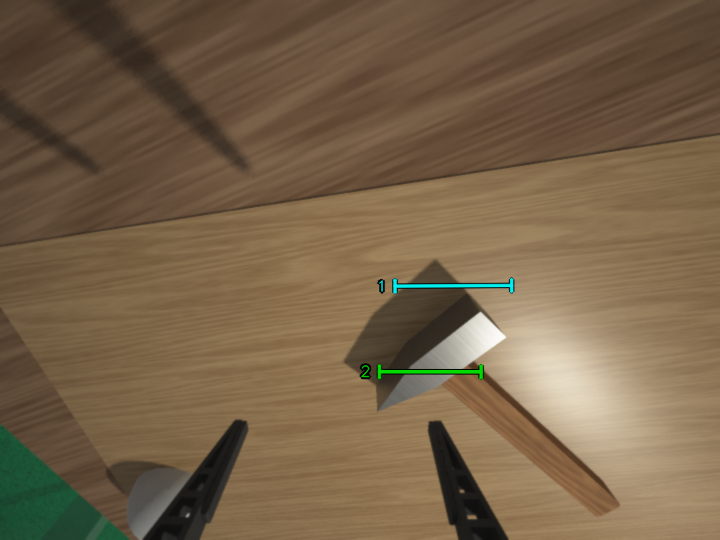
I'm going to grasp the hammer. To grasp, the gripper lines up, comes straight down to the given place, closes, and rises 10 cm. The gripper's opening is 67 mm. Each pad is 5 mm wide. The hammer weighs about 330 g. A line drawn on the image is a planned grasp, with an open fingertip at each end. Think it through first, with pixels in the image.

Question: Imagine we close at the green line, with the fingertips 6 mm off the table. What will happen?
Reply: Open fingertips: [379, 371] and [481, 371]
Way in: a finger hits the hammer at [487, 383].
Answer: A finger hits the hammer on the way in.
